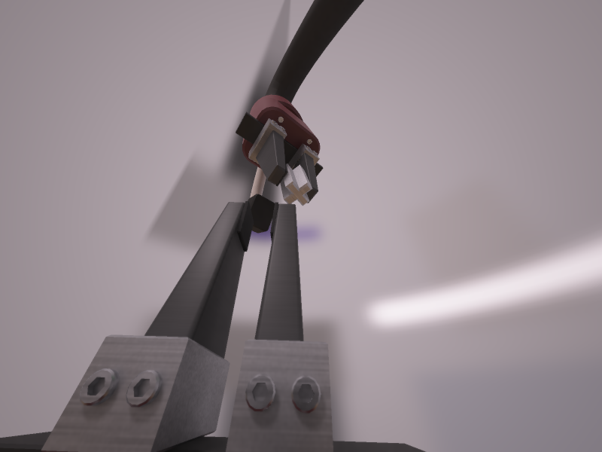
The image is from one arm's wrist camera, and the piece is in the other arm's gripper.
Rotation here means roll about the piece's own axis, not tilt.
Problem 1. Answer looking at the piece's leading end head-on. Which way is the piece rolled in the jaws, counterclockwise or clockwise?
clockwise

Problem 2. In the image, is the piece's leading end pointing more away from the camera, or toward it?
toward

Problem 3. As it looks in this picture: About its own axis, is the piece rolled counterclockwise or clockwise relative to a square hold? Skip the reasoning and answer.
clockwise
